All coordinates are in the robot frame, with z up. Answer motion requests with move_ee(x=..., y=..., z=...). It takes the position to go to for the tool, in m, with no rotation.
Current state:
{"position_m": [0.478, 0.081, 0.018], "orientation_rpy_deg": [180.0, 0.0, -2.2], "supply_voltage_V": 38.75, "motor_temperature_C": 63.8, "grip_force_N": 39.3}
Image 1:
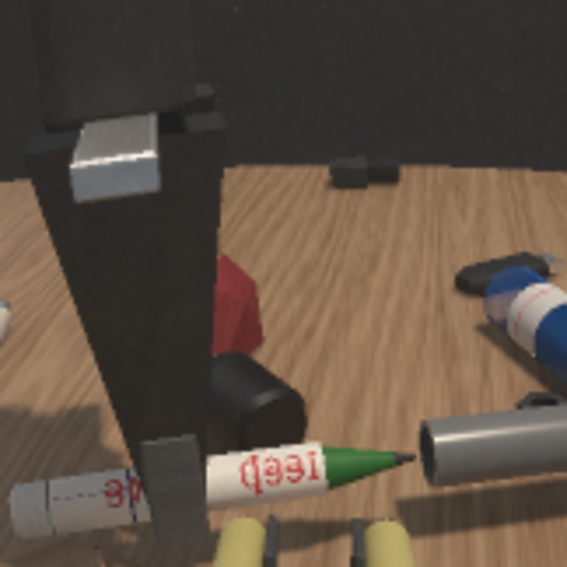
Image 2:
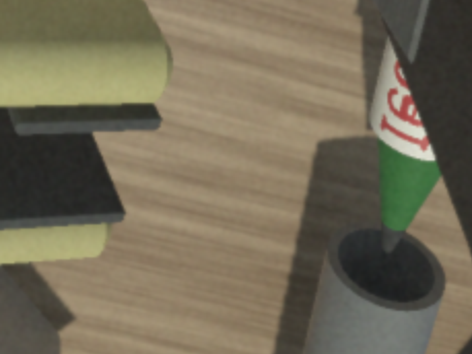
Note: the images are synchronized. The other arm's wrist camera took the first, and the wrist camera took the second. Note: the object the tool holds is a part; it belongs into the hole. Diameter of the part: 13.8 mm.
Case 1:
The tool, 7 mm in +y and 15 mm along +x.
move_ee(x=0.493, y=0.088, z=0.018)

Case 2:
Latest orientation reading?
[180.0, 0.0, -2.2]
